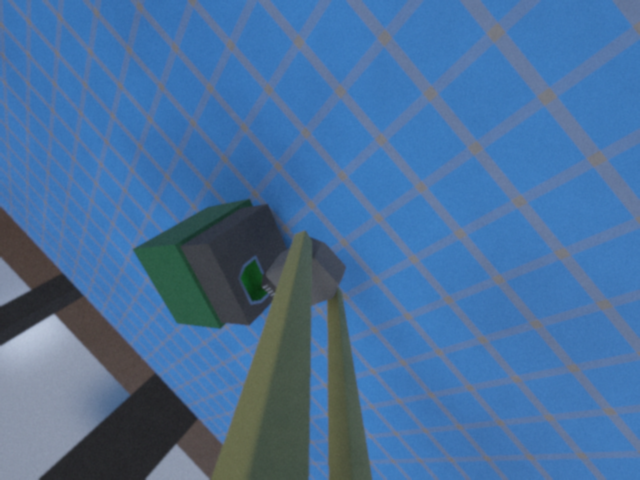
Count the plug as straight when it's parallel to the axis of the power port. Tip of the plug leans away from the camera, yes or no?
Yes

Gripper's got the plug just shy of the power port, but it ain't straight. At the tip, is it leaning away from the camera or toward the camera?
Away

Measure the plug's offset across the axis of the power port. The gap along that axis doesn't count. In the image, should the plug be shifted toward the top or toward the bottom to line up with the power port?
Toward the top

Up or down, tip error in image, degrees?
Down 16°

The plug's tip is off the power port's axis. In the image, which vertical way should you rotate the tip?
Up

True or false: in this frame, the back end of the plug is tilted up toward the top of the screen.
True

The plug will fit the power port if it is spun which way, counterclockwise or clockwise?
clockwise

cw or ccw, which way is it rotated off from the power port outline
ccw

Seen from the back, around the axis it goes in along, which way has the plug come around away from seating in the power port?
Counterclockwise
